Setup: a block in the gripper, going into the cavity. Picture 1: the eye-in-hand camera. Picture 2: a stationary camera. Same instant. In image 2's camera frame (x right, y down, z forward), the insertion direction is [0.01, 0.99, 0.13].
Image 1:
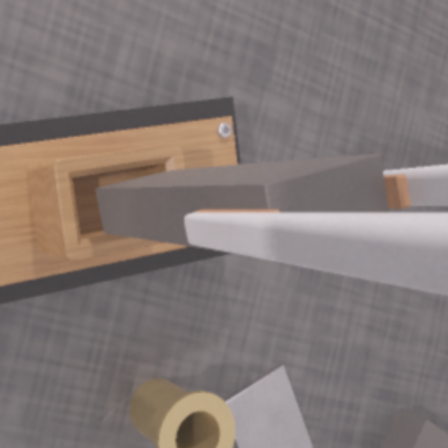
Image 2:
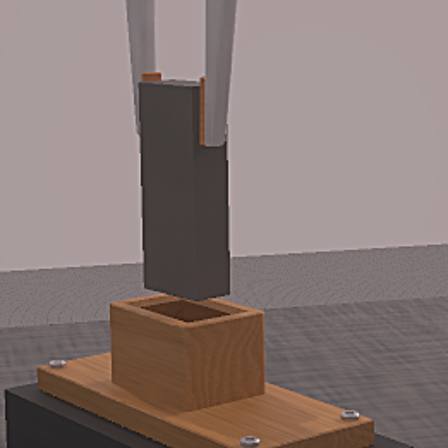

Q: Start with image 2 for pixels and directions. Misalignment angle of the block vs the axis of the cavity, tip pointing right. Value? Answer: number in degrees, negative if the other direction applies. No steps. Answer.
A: -0.1
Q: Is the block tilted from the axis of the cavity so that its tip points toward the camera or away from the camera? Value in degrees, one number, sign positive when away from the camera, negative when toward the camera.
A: 0.1
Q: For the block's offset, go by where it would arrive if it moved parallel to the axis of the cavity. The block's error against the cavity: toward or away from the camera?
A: Toward
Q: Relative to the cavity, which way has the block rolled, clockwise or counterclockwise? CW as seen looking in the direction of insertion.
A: Counterclockwise
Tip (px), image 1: (139, 200)
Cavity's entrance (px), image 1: (127, 200)
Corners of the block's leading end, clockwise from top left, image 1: (94, 188), (173, 169), (181, 212), (103, 233)
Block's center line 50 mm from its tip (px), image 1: (251, 203)
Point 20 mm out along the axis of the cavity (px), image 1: (160, 201)
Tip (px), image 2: (186, 291)
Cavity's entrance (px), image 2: (185, 307)
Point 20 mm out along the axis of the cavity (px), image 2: (184, 249)
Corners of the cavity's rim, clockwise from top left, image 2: (132, 302), (182, 294), (240, 311), (189, 320)
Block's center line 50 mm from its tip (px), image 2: (183, 145)
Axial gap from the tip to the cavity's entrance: 6 mm
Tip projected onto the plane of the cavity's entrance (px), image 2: (187, 307)
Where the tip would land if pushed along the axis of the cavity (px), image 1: (130, 200)
